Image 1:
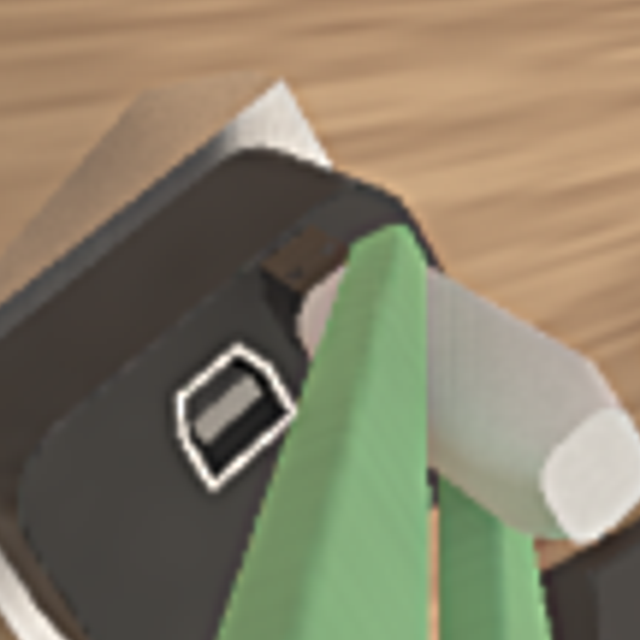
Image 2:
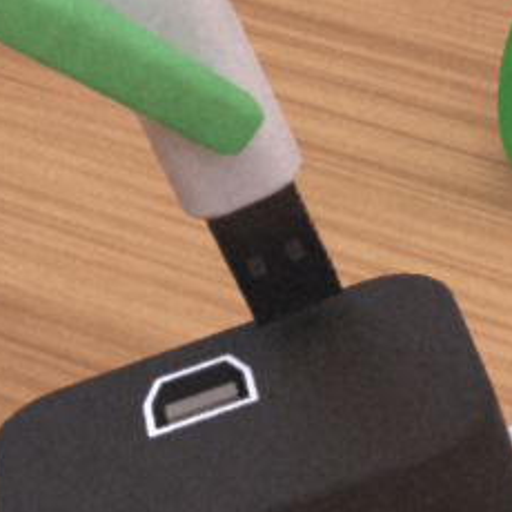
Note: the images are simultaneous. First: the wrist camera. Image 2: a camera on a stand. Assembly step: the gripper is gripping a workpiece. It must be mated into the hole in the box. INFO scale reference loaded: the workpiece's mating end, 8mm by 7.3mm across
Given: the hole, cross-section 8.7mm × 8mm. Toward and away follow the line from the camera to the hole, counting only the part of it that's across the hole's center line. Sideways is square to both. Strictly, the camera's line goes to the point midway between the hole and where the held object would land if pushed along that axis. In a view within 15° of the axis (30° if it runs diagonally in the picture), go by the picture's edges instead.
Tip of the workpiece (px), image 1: (304, 277)
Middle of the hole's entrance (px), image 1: (231, 411)
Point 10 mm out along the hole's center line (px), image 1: (284, 445)
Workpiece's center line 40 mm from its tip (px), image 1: (540, 436)
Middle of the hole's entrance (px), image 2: (198, 392)
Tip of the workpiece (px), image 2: (295, 292)
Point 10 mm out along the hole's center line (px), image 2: (159, 296)
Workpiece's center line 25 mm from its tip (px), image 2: (180, 53)
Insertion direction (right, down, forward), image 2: [0.37, 0.84, 0.39]
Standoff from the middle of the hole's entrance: 2.6 mm
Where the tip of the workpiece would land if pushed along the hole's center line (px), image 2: (305, 316)
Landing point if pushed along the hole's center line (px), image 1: (290, 270)

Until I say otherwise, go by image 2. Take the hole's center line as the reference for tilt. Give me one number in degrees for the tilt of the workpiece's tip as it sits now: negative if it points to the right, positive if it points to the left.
-4°

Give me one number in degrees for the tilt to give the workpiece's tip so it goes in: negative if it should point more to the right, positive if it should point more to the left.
+4°

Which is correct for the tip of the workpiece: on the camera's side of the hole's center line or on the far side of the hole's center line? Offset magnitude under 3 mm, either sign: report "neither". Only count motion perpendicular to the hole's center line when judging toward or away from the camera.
Far side

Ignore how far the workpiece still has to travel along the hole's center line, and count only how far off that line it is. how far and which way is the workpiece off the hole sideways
11.0 mm right

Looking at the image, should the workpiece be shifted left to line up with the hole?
Yes

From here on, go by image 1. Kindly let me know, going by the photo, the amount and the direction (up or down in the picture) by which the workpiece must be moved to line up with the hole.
Down, 12.5 mm

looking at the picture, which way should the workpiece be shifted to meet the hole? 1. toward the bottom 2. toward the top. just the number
1
